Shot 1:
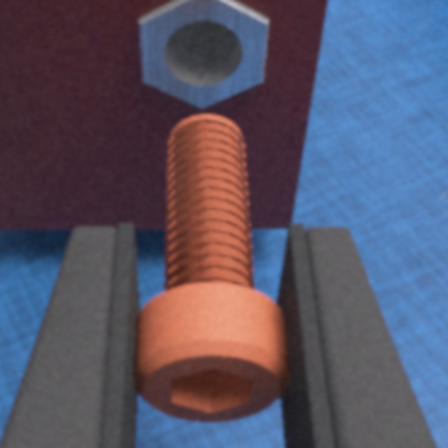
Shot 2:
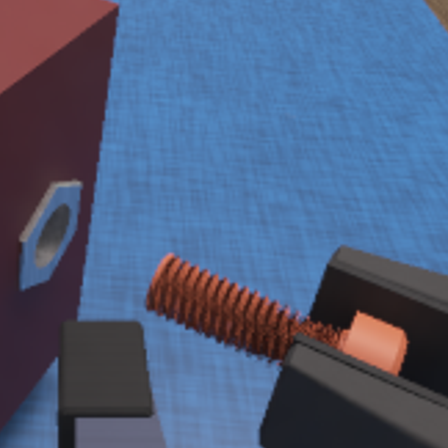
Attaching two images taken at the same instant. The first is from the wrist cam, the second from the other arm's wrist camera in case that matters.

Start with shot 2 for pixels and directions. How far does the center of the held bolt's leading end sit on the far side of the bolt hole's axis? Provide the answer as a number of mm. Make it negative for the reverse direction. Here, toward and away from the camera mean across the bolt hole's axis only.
-0.2
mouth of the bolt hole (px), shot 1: (203,54)
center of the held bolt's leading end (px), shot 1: (205,142)
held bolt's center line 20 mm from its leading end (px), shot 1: (208,265)
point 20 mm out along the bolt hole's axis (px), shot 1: (205,149)
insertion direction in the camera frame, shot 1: [0.00, -0.76, 0.65]
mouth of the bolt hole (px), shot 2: (52,235)
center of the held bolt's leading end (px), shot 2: (158,281)
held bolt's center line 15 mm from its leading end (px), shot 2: (249,322)
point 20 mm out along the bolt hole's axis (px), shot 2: (163,285)
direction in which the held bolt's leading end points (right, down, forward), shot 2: [-0.87, -0.34, 0.36]
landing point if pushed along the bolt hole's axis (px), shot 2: (52,234)
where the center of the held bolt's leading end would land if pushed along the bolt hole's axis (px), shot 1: (203,52)
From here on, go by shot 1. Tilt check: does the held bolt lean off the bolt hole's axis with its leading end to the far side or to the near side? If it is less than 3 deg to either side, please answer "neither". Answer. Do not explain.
neither
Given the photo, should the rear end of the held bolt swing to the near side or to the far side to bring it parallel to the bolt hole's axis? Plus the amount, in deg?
0 deg
